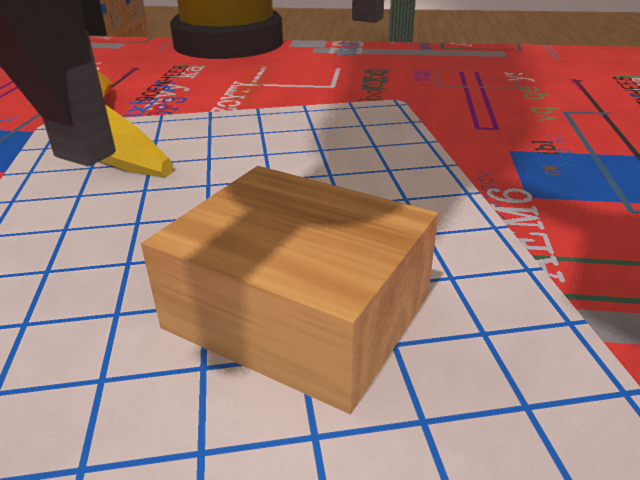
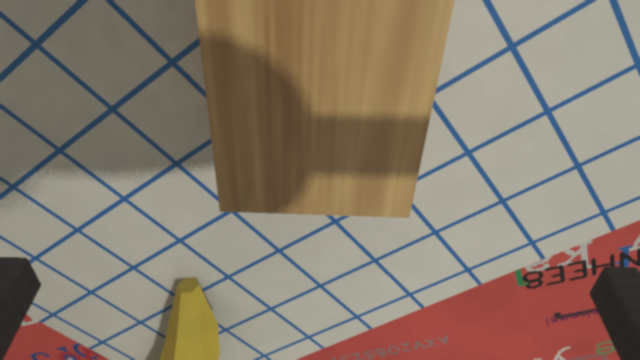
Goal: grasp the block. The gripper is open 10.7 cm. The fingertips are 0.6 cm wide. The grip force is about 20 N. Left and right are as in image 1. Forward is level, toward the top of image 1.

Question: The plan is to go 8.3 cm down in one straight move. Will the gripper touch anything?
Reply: Yes.
